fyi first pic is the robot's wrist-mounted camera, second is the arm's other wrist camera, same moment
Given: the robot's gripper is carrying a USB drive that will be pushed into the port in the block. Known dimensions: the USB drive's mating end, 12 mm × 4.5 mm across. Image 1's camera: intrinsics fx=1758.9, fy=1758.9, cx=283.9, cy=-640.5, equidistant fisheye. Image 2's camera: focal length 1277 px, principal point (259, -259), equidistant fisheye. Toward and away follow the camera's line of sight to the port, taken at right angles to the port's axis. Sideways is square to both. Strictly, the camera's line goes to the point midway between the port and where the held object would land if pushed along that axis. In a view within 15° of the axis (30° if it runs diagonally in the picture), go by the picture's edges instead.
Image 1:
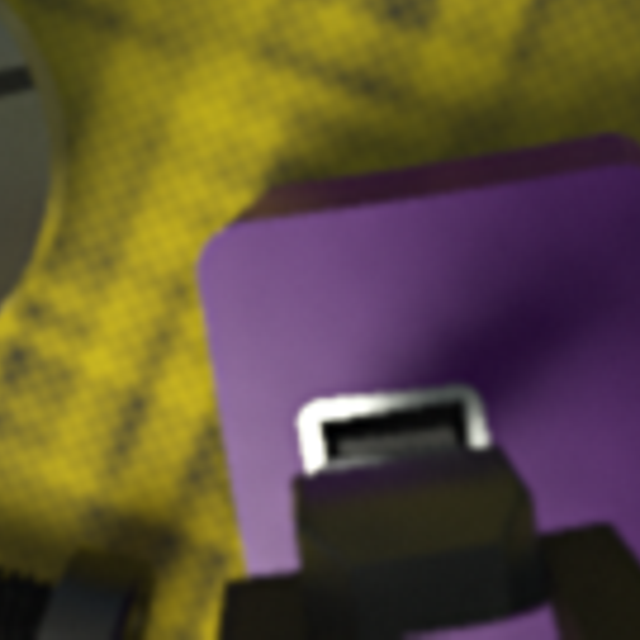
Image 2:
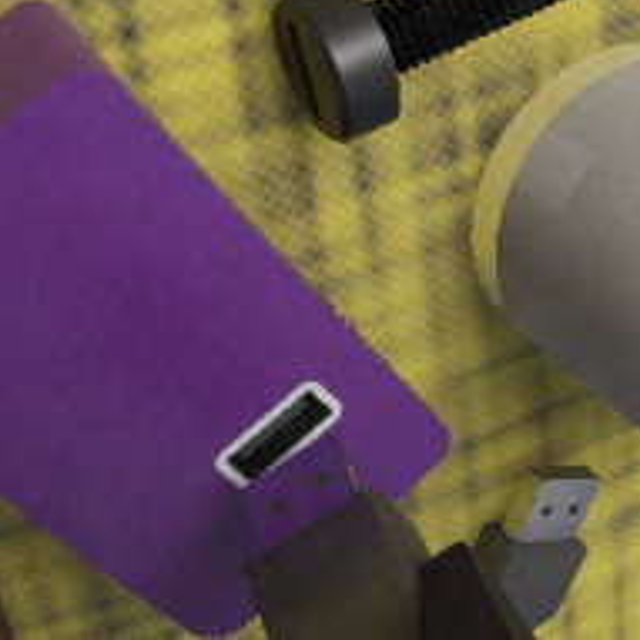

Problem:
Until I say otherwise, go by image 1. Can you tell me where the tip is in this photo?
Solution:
(392, 478)
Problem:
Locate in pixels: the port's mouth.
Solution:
(394, 435)
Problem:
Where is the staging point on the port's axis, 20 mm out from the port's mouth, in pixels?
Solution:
(371, 506)
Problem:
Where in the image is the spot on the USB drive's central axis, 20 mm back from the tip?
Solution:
(413, 544)
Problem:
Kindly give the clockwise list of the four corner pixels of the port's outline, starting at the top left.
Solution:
(315, 417), (464, 397), (473, 452), (324, 471)
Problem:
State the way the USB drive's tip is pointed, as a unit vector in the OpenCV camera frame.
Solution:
[-0.02, 0.38, 0.92]
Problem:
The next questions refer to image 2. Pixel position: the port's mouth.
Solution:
(279, 436)
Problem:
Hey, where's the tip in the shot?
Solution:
(296, 468)
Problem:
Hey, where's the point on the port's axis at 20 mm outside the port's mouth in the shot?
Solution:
(353, 539)
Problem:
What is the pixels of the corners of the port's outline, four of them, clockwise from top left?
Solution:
(224, 460), (308, 388), (333, 411), (250, 482)
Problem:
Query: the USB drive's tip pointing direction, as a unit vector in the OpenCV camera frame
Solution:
[-0.24, -0.19, 0.95]
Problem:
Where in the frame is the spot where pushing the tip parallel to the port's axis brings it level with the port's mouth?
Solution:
(269, 430)
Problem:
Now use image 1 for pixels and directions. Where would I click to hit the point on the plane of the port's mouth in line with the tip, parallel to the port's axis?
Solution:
(399, 452)
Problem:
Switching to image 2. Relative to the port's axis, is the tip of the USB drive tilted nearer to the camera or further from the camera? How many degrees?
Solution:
Nearer, 3°
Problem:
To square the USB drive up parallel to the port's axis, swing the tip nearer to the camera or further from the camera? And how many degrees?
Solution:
Further, 3°
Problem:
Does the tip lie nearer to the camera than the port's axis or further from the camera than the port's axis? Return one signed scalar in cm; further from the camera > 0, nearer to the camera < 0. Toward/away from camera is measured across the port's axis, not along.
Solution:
-0.15
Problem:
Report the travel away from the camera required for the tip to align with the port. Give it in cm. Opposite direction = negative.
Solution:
0.15
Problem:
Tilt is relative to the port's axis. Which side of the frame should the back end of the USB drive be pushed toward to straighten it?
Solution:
Right
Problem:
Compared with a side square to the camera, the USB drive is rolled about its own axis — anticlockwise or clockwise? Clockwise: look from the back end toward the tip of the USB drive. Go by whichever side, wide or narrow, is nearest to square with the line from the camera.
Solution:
Anticlockwise
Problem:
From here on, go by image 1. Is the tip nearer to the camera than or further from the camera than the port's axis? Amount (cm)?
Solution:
Further, 0.14 cm
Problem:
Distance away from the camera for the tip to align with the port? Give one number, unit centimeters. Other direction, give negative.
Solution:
-0.14
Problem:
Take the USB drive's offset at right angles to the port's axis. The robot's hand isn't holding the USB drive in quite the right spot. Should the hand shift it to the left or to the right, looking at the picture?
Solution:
It should shift it to the left.
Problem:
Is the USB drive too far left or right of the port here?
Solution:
right
